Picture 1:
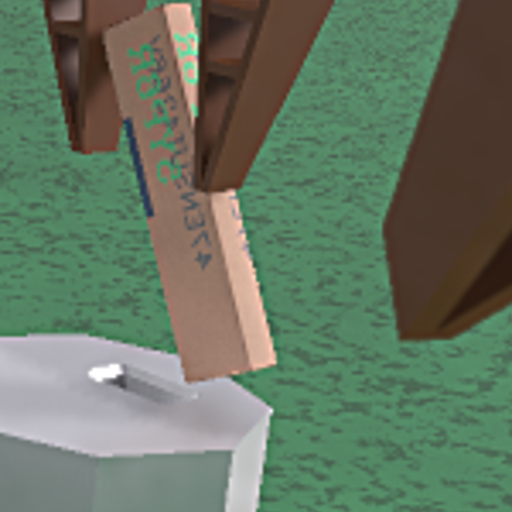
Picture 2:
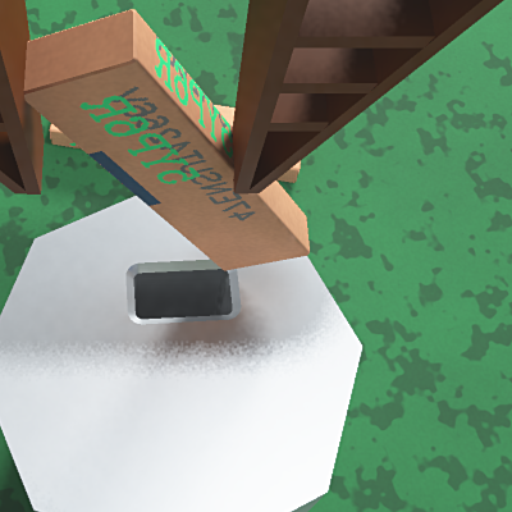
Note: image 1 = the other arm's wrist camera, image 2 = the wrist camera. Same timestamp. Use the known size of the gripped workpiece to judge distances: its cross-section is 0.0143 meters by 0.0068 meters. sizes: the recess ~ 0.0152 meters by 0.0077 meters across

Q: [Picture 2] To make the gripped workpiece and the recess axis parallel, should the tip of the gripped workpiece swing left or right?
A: Left
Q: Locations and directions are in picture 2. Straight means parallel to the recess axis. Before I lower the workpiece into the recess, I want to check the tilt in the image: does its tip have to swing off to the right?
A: No
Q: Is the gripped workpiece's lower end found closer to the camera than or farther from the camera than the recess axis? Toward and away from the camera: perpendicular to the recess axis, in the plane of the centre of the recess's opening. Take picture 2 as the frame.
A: Farther
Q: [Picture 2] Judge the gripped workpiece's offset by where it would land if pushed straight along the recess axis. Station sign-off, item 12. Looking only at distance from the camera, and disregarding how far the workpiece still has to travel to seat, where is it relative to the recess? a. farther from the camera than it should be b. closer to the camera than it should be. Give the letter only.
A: a
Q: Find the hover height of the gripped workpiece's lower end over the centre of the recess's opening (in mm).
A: 4.7
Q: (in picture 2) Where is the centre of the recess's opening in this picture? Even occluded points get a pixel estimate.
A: (183,290)
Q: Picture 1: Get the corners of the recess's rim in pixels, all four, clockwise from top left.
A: (93,373), (124,366), (195,394), (164,402)
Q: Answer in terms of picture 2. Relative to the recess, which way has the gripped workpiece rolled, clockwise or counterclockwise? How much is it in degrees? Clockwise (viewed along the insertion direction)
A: 3° clockwise
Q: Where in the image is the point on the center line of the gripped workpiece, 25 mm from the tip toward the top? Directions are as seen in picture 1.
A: (193,221)
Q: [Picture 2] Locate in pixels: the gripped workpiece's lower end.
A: (264,243)
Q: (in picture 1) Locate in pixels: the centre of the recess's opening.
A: (144,384)
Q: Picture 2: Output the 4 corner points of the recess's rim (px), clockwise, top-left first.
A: (133,270), (228,265), (233,311), (135,317)
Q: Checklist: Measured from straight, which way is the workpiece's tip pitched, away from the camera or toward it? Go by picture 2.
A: The tip is pitched 8° away from the camera.
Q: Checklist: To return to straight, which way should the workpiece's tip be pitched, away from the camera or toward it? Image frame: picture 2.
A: The tip should be pitched 8° toward the camera.
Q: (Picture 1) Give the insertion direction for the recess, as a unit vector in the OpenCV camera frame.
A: [-0.09, 0.96, 0.27]
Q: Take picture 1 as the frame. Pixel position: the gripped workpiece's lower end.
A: (230,374)
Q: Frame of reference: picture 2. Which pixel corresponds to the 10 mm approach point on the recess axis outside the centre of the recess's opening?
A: (185,266)
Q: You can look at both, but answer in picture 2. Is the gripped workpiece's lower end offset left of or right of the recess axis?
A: Right
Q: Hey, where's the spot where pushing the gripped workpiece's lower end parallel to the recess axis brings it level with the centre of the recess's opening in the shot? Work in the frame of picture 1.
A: (226,402)
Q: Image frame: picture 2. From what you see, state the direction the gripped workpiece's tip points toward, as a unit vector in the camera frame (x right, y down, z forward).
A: [0.43, 0.42, 0.80]
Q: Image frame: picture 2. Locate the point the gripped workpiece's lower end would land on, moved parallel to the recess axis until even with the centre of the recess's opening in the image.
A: (260,255)
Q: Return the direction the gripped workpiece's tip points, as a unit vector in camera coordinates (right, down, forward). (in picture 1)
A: [0.22, 0.97, -0.07]
